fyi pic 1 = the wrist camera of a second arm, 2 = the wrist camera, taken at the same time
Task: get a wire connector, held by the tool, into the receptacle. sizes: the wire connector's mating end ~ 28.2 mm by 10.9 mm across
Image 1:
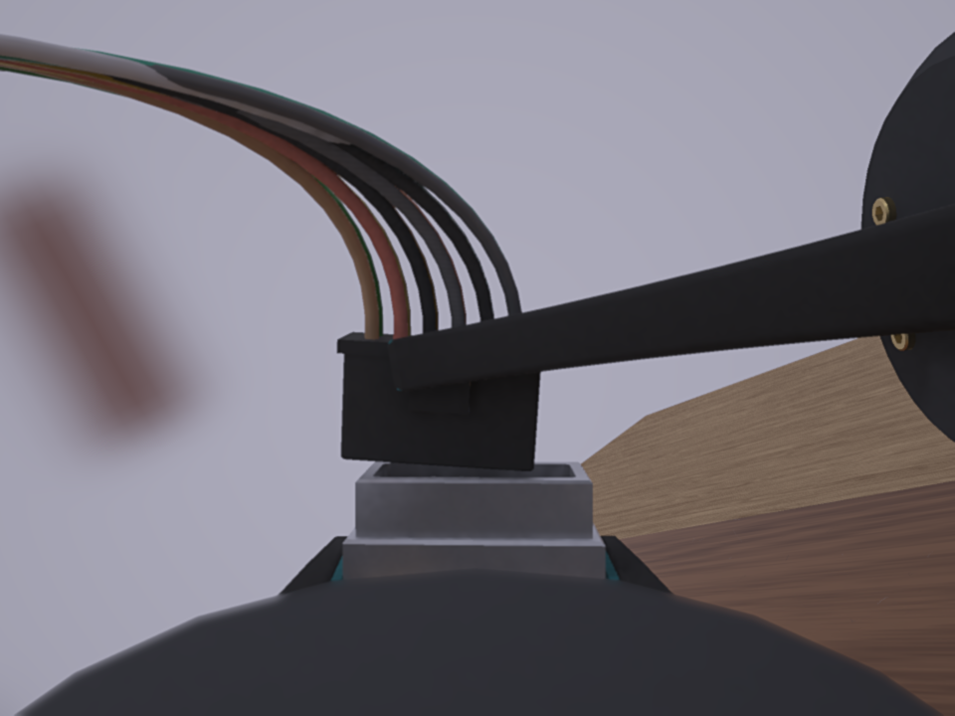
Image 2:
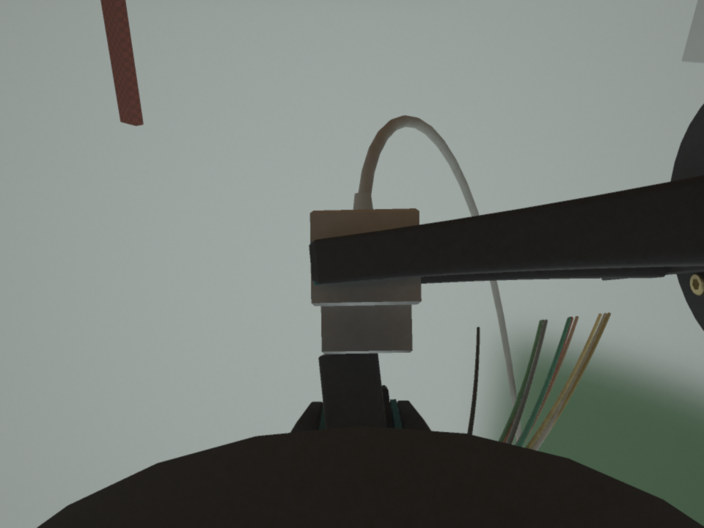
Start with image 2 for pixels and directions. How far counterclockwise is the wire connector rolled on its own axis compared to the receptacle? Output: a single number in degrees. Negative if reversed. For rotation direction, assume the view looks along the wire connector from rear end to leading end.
0

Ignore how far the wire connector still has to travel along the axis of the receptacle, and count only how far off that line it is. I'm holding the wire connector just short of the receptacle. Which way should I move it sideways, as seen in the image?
Right.

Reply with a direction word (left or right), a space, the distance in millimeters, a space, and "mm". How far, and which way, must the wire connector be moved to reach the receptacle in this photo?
right 3.3 mm

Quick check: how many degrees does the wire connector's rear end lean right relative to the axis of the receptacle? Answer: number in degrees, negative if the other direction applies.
5

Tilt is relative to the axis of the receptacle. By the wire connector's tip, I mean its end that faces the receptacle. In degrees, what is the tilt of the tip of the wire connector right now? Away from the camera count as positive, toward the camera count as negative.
+4°

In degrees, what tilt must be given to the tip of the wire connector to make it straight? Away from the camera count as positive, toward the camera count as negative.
-4°

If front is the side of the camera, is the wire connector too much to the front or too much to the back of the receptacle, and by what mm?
Too much to the back, 5.5 mm.

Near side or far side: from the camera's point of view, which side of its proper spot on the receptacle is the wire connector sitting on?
Far side
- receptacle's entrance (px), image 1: [474, 470]
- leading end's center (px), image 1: [439, 456]
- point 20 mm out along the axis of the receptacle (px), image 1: [474, 333]
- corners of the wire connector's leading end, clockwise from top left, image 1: [353, 441], [531, 453], [534, 472], [338, 459]
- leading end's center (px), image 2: [349, 351]
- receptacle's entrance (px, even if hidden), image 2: [365, 345]
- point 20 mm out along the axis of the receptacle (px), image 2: [367, 449]
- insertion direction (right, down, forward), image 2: [-0.02, -1.00, 0.05]
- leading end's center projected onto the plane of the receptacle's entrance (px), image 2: [349, 344]
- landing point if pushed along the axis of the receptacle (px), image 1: [439, 465]
